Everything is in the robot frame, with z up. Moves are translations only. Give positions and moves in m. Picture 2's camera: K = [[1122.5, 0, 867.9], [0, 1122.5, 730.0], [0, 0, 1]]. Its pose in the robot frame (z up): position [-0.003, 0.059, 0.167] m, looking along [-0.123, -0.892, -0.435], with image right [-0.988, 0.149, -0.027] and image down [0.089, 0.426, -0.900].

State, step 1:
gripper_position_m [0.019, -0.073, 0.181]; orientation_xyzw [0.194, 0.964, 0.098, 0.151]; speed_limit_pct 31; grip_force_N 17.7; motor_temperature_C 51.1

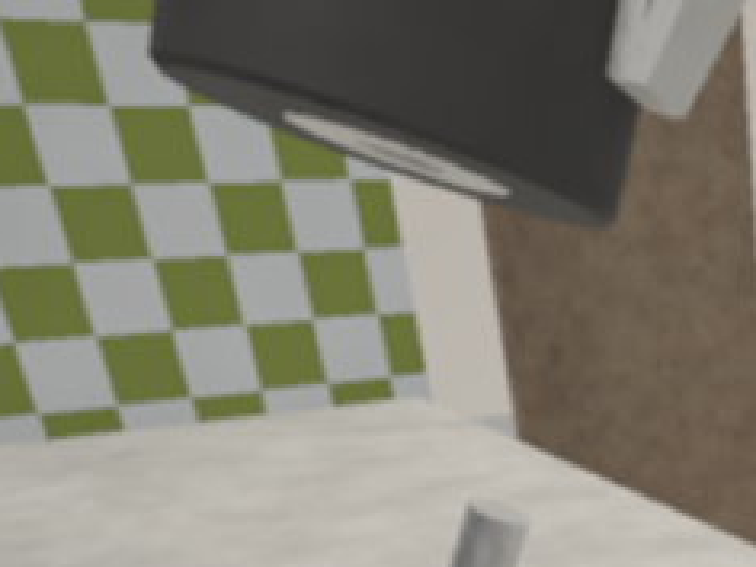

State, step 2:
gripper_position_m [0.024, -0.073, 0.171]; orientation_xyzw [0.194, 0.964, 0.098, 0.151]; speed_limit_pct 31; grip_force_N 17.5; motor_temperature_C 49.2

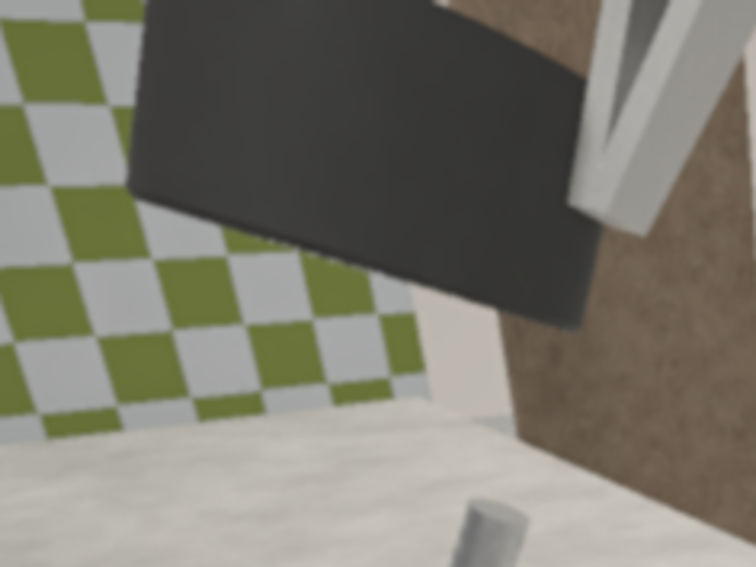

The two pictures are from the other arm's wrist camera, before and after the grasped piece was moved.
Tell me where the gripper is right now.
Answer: [0.024, -0.073, 0.171]

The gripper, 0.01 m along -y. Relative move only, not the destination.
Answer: [0.000, -0.010, 0.000]

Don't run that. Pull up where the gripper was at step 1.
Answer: [0.019, -0.073, 0.181]

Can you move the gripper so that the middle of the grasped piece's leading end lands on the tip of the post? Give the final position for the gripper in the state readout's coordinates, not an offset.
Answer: [0.012, -0.055, 0.150]
